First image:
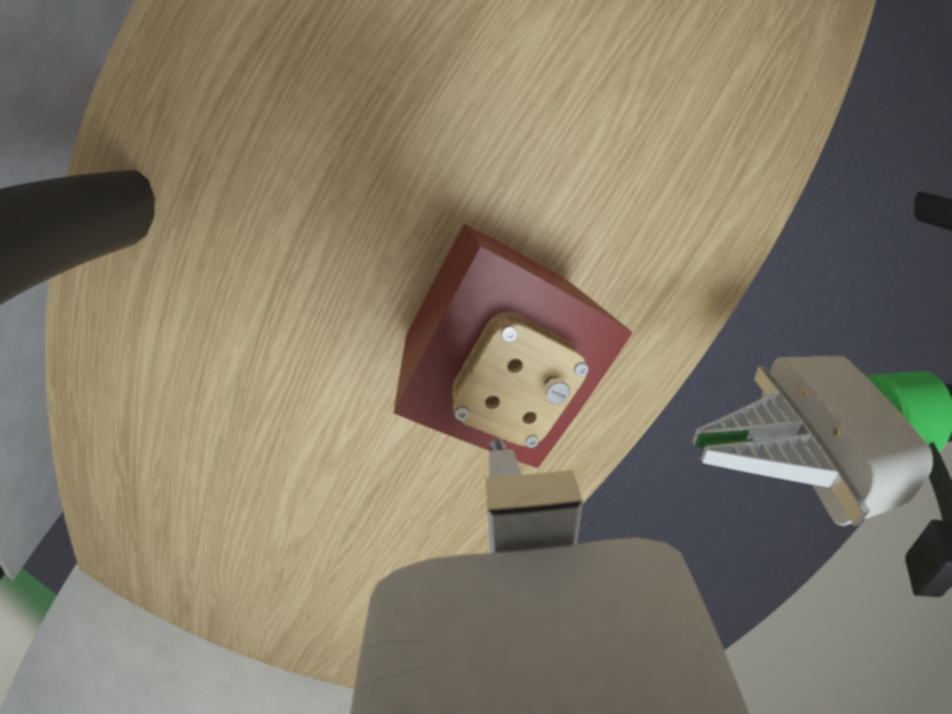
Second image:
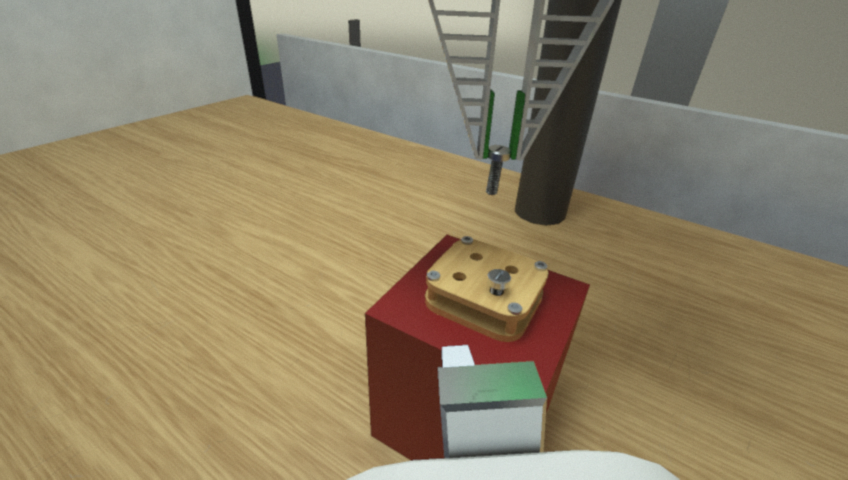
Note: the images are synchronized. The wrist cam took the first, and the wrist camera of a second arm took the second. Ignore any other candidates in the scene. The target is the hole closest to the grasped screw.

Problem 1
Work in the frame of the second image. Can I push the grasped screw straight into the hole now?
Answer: No. Move the grasped screw 3 mm to the left and 4 mm toward the viewer. Then slide it straight in.
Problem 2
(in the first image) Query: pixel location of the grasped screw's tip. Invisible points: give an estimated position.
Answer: (496, 444)
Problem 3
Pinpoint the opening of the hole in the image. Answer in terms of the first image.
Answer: (492, 402)
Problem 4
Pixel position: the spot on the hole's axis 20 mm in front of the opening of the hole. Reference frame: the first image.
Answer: (498, 426)
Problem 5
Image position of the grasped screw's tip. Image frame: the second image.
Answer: (491, 192)
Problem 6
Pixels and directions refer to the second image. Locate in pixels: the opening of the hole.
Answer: (476, 256)
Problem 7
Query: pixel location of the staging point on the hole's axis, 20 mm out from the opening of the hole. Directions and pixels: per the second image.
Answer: (480, 225)
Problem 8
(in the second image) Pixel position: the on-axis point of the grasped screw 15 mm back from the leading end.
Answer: (496, 165)
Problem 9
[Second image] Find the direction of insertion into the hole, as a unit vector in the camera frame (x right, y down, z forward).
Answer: [-0.04, 0.83, 0.56]
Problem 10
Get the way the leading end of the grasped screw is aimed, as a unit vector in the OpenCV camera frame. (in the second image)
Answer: [-0.08, 0.83, 0.56]
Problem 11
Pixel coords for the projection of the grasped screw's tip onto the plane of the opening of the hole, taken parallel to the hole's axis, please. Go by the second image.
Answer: (482, 253)
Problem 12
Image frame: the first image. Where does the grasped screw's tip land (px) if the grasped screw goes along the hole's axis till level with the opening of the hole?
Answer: (485, 395)
